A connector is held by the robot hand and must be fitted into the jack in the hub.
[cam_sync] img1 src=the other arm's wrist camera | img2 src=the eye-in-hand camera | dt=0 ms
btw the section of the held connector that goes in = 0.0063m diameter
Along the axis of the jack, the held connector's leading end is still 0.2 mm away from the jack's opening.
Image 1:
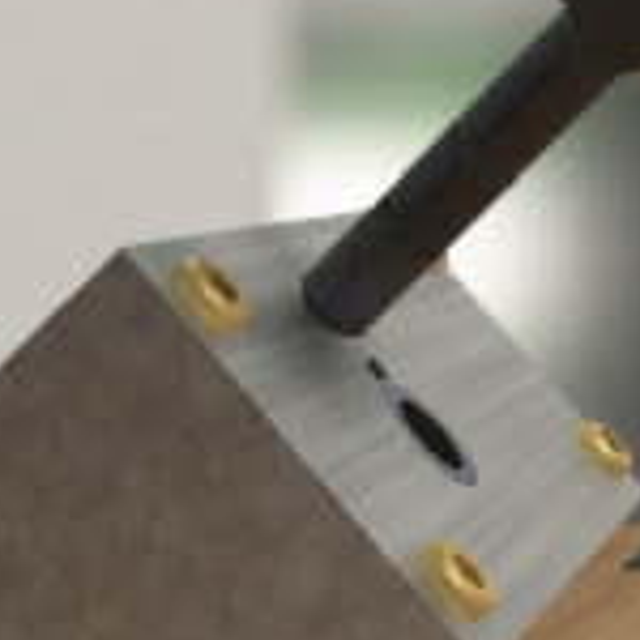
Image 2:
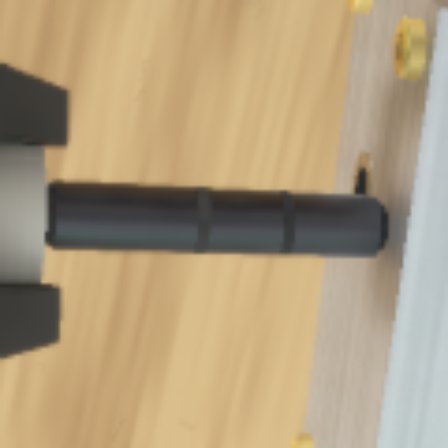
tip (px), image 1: (324, 314)
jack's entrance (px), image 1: (430, 434)
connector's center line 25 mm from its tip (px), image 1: (558, 76)
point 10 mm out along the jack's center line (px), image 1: (527, 346)
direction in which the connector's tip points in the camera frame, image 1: [-0.68, 0.70, 0.21]
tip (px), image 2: (382, 227)
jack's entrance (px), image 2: (361, 197)
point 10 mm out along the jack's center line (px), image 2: (262, 190)
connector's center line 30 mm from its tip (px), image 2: (40, 214)
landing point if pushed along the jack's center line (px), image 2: (384, 227)
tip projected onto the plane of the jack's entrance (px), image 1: (321, 316)
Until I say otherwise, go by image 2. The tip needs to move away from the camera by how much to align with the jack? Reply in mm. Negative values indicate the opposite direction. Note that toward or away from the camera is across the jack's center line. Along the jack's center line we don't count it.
11.5
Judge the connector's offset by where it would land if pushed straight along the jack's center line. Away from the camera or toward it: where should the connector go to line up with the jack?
Away from it
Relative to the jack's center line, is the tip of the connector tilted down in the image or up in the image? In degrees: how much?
up, 1°
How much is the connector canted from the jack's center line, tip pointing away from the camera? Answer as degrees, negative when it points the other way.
2
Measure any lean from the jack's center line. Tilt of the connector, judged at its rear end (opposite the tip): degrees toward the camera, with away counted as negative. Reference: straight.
2°
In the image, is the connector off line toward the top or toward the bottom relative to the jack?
Toward the bottom
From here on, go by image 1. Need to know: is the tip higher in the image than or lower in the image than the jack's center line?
higher
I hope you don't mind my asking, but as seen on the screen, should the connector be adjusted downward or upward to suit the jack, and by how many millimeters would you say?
Downward, 11.9 mm
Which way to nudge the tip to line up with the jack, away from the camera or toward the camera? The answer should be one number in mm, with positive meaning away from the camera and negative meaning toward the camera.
0.2
